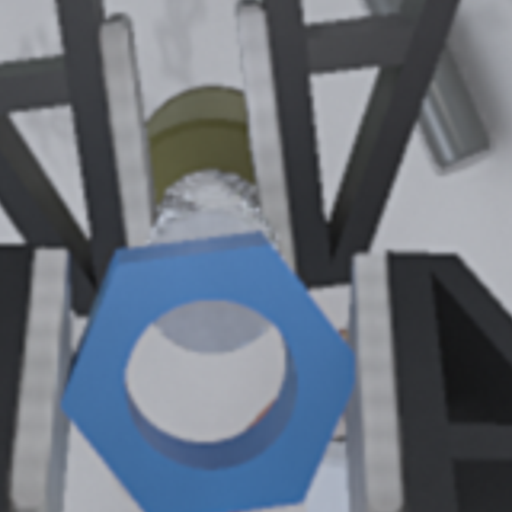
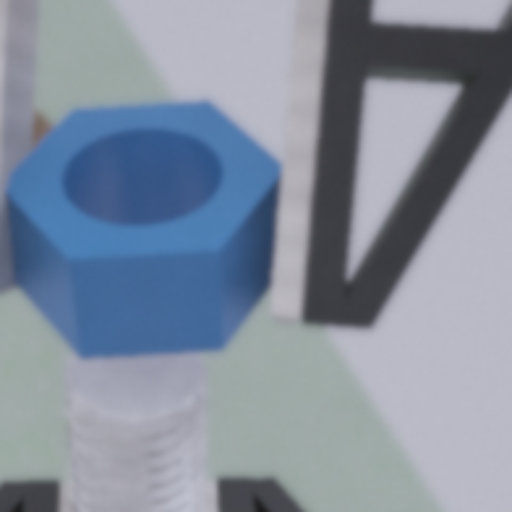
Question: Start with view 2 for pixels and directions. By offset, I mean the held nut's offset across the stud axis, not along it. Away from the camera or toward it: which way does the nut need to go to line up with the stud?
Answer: toward

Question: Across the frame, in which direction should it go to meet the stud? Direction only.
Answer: left

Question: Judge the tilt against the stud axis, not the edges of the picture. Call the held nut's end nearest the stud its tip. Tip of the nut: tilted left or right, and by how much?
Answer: Right by 3°

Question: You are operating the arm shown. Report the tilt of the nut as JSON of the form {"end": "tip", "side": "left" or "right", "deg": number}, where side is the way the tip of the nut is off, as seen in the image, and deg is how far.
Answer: {"end": "tip", "side": "right", "deg": 3}

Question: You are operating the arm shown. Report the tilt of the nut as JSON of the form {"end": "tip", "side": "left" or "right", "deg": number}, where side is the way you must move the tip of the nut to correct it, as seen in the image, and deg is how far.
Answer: {"end": "tip", "side": "left", "deg": 3}
